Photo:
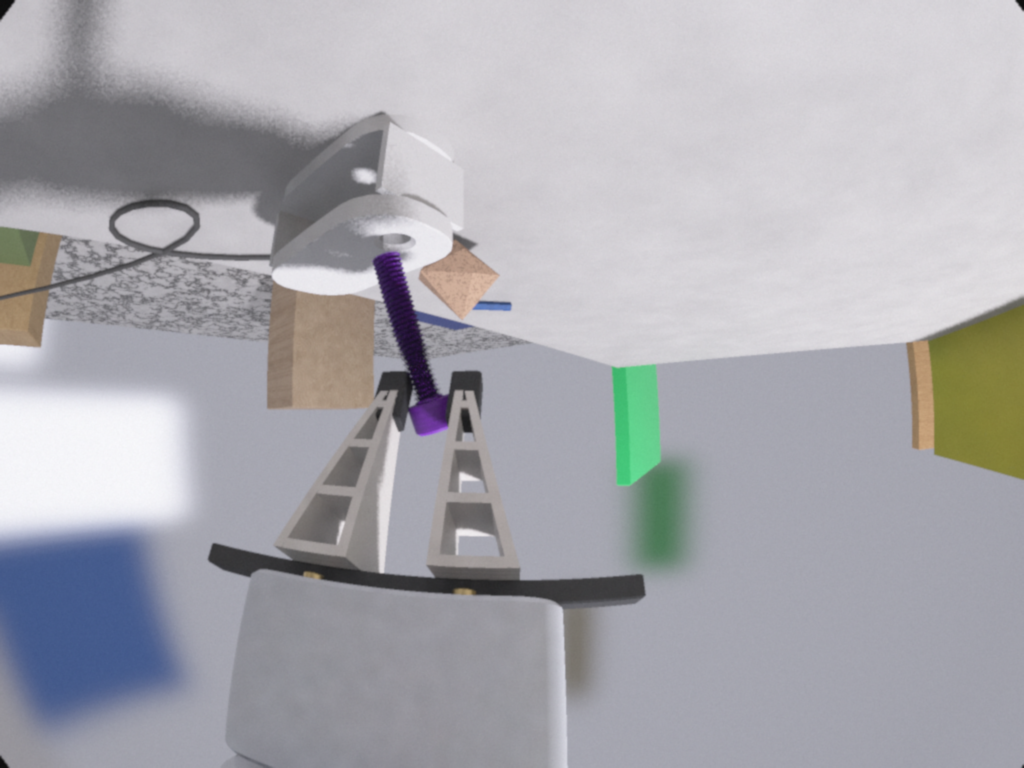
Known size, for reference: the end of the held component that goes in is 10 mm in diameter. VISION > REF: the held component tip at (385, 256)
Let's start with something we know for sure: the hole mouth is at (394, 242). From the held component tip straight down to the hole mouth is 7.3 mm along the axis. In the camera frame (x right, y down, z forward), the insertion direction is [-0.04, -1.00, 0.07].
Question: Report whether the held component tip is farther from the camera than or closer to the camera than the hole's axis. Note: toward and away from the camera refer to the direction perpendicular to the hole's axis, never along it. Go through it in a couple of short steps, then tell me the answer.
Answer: Tip at (385, 256), hole at (394, 242)
Gap along the axis ≈ 7.3 mm
Pushed straight in, it lands at (386, 237)
Its miss has a component of 4.7 px closer to the camera
Scale that way ≈ 1.24 px/mm
Offset = 4.7 / 1.24 = 3.8 mm
Answer: Closer
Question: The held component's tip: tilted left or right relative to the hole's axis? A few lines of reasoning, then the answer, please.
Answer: Tip at (385, 256)
50 mm back along its center line: (429, 399)
If it were straight, that would be at (383, 408)
The difference has a component of 46.3 px right
At about 3.1 px/mm, that's 46.3 / 3.1 = 14.9 mm
Its rear end leans asin(14.9 / 50) = 17° that way, so its tip points left
Answer: Left
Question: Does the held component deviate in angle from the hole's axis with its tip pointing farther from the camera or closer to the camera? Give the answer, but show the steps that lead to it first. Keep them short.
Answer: If it were straight, the held component would be seen about 67° from end-on
It's seen about 72° from end-on
Its rear end leans 72 - 67 = 5° farther from the camera, so its tip points closer to the camera
Answer: Closer
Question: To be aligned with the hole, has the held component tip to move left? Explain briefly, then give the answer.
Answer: Tip at (385, 256), hole at (394, 242)
Gap along the axis ≈ 7.3 mm
Pushed straight in, it lands at (386, 237)
Its miss has a component of 8.3 px left
Scale that way ≈ 2.86 px/mm
Offset = 8.3 / 2.86 = 2.9 mm
Answer: No
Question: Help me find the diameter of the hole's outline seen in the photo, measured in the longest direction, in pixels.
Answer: 32
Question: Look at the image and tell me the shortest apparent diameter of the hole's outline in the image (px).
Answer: 14
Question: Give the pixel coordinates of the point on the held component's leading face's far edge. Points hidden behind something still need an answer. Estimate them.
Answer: (385, 261)
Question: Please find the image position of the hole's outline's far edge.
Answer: (394, 249)
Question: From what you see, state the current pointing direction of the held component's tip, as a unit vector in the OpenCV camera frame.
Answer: [-0.30, -0.95, -0.10]
